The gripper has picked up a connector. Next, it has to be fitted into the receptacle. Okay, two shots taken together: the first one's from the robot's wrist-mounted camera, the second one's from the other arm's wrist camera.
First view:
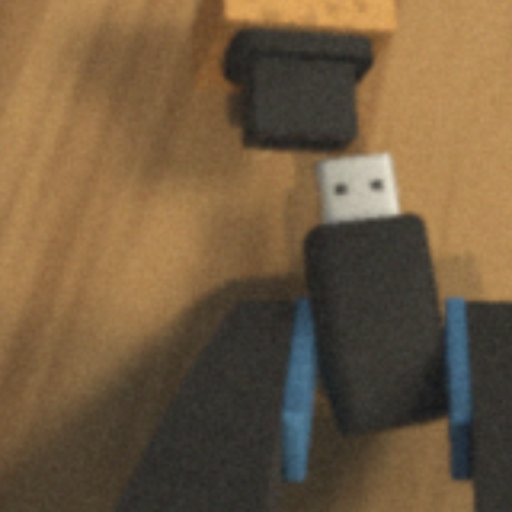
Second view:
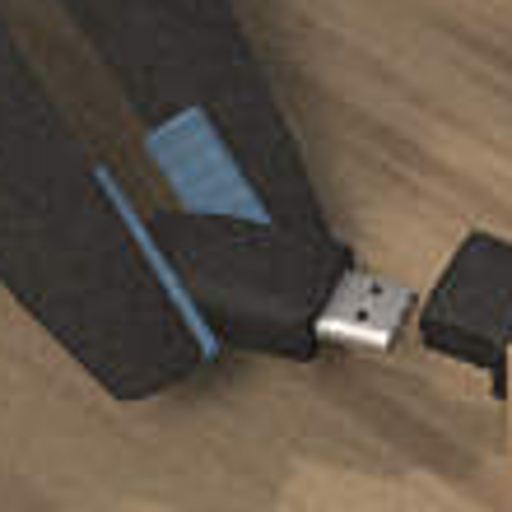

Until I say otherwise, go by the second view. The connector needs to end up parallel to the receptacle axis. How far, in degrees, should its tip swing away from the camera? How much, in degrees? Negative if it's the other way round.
-3
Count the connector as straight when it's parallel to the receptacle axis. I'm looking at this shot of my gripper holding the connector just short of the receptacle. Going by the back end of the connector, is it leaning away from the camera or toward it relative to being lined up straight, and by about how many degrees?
Toward the camera, 3°
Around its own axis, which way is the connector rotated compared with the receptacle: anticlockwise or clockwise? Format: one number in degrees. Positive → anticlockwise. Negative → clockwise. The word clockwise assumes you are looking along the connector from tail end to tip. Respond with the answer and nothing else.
8
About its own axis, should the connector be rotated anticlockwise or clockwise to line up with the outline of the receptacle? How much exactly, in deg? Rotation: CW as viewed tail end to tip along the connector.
8° clockwise
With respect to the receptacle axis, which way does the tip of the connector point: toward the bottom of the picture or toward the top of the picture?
up
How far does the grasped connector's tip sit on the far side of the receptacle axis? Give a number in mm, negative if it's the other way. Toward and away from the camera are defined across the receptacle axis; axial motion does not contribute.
-3.3
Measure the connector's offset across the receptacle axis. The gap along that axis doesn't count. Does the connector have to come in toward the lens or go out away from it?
out
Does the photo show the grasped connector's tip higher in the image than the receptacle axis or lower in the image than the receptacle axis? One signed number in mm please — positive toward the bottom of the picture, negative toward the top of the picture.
4.2
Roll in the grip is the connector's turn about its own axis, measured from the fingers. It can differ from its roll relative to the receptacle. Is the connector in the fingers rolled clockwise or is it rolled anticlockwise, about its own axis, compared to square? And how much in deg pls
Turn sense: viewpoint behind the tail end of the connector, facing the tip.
10° clockwise
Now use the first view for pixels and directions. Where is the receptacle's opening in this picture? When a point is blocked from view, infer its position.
(300, 143)
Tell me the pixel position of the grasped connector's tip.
(352, 159)
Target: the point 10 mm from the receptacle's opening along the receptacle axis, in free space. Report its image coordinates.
(303, 241)
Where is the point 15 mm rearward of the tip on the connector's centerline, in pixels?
(375, 308)
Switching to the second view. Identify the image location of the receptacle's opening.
(445, 286)
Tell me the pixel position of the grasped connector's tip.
(404, 321)
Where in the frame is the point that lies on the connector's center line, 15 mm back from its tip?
(248, 283)
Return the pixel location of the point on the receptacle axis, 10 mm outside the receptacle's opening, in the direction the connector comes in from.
(347, 252)
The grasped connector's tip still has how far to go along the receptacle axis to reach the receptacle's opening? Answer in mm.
1.5 mm
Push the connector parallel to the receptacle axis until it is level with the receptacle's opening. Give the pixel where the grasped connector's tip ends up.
(419, 327)
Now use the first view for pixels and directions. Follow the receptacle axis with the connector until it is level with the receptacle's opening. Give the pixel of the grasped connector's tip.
(351, 145)
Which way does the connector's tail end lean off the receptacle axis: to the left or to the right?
right
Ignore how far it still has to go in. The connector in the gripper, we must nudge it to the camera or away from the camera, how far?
To the camera, 1.4 mm.
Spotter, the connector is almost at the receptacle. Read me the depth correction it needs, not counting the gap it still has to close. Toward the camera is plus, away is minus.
+1.4 mm
